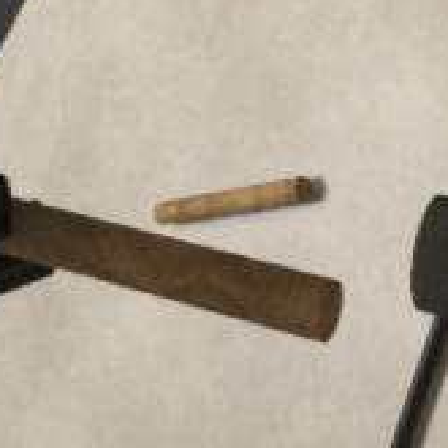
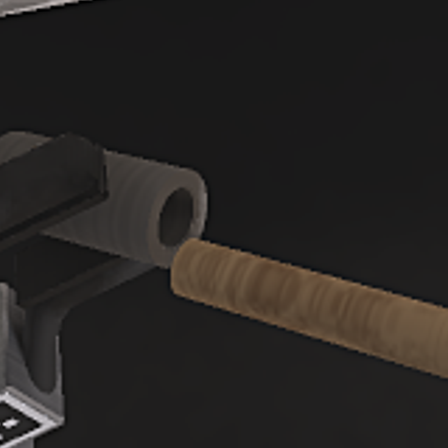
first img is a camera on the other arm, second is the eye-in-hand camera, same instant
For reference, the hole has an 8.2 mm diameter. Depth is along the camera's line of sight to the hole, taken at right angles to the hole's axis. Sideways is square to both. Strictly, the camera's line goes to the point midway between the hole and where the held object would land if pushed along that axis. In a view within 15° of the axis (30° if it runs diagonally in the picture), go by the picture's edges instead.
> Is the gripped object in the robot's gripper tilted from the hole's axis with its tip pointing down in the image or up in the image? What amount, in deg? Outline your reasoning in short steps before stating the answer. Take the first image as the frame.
Tip at x=331, y=311
30 mm back along its center line: x=121, y=254
If it were straight, that would be at x=122, y=255
The difference has a component of 0.7 px up in the image
At about 8.48 px/mm, that's 0.7 / 8.48 = 0.1 mm
Its rear end leans asin(0.1 / 30) = 0° that way
So: 0 degrees
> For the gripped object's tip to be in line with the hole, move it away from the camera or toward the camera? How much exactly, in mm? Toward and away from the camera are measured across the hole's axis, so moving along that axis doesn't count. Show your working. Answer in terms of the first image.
The first image: tip at x=331, y=311, hole at x=430, y=251
The second image: tip at x=187, y=266, hole at x=178, y=218
Let g be the gap along the axis, d the offset away from the first image's camera, and s the offset downward in the first image
s ≈ 9.1 mm
In the first image it looks 10.3 mm out along the axis: 0.95 g - 0.31 d + 0.01 s = 10.3
In the second image it looks 5.5 mm across the axis (down is positive): -0.99 d + 0.15 s = 5.5
Solving: g = 9.4 mm, d = -4.2 mm
So: away, 4.2 mm
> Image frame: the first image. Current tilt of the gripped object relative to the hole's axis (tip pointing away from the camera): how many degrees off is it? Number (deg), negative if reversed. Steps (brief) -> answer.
Tip at x=331, y=311
30 mm back along its center line: x=121, y=254
If it were straight, that would be at x=122, y=255
The difference has a component of 1.5 px toward the camera
At about 4.11 px/mm, that's 1.5 / 4.11 = 0.4 mm
Its rear end leans asin(0.4 / 30) = 1° that way, so its tip points away from the camera
So: 1
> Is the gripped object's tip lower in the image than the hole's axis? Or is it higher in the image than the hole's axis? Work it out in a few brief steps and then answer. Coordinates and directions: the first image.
Tip at x=331, y=311, hole at x=430, y=251
Gap along the axis ≈ 9.4 mm
Pushed straight in, it lands at x=404, y=330
Its miss has a component of 83.0 px down in the image
Scale that way ≈ 9.16 px/mm
Offset = 83.0 / 9.16 = 9.1 mm
So: lower
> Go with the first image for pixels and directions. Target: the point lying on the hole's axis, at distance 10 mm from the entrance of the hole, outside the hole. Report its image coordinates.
x=356, y=234
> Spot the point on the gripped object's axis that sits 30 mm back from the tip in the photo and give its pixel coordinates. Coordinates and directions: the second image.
x=388, y=325
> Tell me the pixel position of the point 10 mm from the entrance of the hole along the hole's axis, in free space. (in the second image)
x=235, y=232
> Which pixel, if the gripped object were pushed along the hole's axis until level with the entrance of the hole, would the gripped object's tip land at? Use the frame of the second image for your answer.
x=131, y=251
